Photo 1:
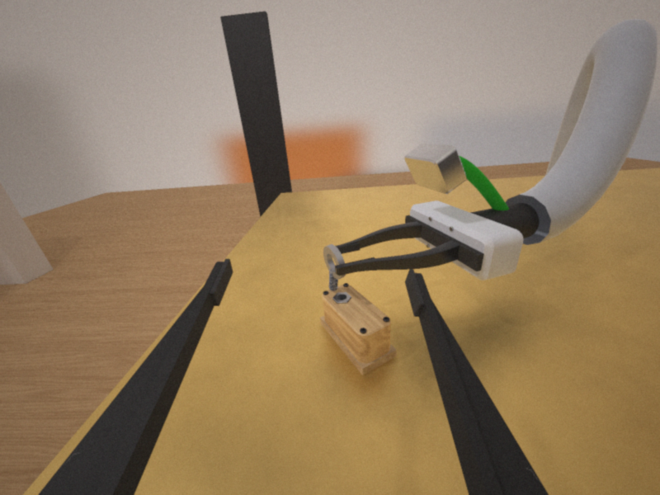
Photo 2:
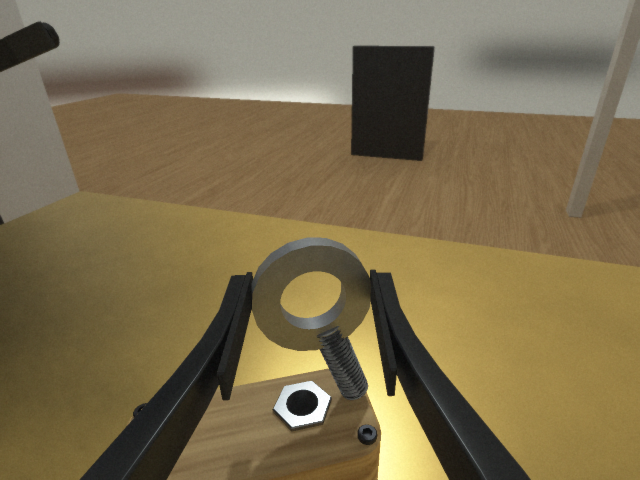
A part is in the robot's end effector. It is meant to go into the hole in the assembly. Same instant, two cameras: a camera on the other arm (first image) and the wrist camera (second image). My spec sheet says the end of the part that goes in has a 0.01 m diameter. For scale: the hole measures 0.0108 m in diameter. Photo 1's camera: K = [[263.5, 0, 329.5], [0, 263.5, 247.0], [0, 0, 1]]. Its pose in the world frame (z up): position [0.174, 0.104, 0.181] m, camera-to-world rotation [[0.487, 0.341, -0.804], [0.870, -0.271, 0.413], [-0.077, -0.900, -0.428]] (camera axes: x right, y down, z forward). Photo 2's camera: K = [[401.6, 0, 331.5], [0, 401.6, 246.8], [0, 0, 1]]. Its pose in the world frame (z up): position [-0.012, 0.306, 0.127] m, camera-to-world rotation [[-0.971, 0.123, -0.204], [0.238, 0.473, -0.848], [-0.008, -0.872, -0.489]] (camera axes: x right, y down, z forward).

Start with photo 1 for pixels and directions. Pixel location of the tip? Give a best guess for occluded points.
(333, 287)
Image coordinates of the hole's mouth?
(341, 297)
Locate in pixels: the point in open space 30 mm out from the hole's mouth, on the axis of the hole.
(340, 272)
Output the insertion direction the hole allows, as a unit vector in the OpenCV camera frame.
[0.08, 0.90, 0.43]
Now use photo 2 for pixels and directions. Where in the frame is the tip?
(355, 388)
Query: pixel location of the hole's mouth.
(302, 402)
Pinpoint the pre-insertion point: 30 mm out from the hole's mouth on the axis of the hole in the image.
(297, 333)
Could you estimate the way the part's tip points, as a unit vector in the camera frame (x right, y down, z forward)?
[0.33, 0.82, 0.46]
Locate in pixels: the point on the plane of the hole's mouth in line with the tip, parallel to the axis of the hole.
(354, 392)
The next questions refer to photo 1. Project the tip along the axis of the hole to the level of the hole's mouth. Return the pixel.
(333, 288)
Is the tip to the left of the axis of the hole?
Yes
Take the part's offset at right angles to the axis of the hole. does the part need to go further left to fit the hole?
no
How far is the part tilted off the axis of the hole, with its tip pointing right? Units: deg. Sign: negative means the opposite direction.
-4
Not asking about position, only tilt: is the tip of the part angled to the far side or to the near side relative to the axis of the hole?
Far side
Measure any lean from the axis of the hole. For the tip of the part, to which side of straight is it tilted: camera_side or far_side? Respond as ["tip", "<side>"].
["tip", "far_side"]
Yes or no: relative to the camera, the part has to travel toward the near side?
Yes
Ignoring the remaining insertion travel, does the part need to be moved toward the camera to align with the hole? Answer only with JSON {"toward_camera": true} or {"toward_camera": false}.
{"toward_camera": true}
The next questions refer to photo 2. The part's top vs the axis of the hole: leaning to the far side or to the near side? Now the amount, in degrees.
Far side, 1°
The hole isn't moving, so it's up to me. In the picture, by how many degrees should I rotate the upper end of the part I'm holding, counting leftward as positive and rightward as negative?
-19°
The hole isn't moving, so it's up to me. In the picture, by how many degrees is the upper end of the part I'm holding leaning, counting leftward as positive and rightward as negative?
19°
